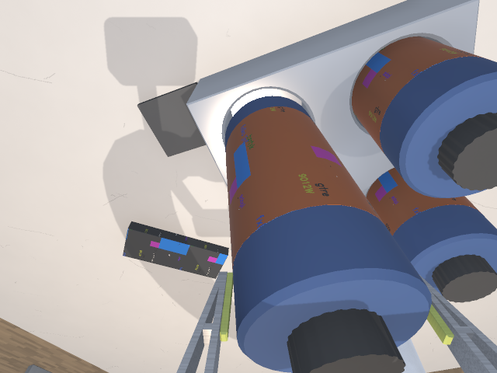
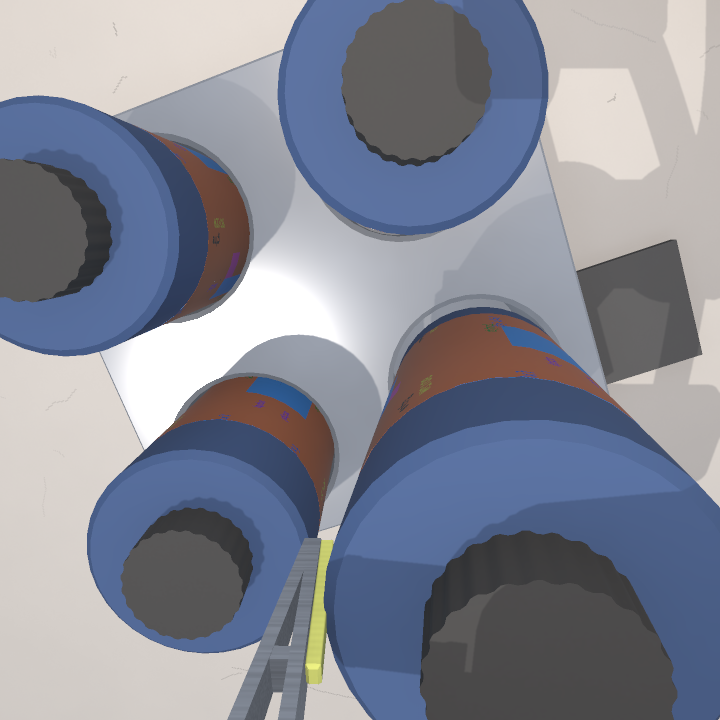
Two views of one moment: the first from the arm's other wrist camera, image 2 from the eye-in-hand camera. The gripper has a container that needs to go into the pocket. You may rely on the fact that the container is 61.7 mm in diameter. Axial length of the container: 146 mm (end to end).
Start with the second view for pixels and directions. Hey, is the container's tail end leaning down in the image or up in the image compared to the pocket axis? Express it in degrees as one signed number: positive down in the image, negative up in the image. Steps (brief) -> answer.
Leading end at [480, 390]
50 mm back along its center line: [489, 435]
If it were straight, that would be at [510, 437]
The difference has a component of 1.5 px up in the image
At about 3.35 px/mm, that's 1.5 / 3.35 = 0.4 mm
Its tail end leans asin(0.4 / 50) = 0° that way
Answer: 0

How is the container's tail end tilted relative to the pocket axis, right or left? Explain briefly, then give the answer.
Leading end at [480, 390]
50 mm back along its center line: [489, 435]
If it were straight, that would be at [510, 437]
The difference has a component of 20.4 px left
At about 3.55 px/mm, that's 20.4 / 3.55 = 5.7 mm
Its tail end leans asin(5.7 / 50) = 7° that way, so its leading end points right
Answer: left
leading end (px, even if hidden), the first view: [269, 138]
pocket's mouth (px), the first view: [268, 134]
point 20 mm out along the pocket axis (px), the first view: [269, 147]
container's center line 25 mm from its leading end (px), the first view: [275, 157]
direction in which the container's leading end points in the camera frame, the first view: [-0.10, -0.60, 0.80]
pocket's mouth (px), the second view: [477, 383]
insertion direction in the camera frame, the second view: [0.02, -0.22, 0.98]
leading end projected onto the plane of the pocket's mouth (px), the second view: [476, 384]
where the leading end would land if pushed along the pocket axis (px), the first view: [268, 133]

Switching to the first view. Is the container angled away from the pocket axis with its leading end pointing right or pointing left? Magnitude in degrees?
left, 7°
